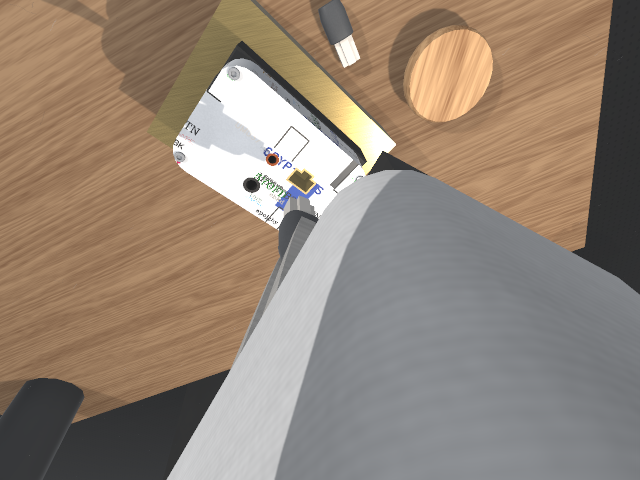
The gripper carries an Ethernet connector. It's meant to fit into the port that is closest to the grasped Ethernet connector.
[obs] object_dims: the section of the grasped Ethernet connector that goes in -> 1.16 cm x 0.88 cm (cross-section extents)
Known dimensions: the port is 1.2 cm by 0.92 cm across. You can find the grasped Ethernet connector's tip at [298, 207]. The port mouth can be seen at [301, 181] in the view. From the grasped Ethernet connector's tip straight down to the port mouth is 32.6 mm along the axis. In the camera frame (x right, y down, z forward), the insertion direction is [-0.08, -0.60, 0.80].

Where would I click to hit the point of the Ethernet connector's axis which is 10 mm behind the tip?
[299, 219]
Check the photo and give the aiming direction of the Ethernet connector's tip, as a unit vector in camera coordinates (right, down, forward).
[-0.08, -0.60, 0.80]
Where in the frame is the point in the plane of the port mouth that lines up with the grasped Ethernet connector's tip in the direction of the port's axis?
[297, 175]
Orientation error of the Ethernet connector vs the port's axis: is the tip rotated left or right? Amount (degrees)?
0 deg
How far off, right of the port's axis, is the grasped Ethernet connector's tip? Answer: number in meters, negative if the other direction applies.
-0.0020
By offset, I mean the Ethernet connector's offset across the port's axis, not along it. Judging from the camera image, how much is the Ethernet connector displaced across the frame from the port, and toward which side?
2.0 mm toward the left
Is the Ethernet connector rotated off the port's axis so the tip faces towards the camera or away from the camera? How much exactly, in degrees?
0 deg
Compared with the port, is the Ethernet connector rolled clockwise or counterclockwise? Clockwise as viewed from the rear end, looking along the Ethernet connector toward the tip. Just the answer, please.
Counterclockwise
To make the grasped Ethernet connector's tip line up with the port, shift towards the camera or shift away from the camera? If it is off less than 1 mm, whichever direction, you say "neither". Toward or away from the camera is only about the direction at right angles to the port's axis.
Away
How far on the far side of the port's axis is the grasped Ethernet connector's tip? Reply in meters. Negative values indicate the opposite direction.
-0.0037
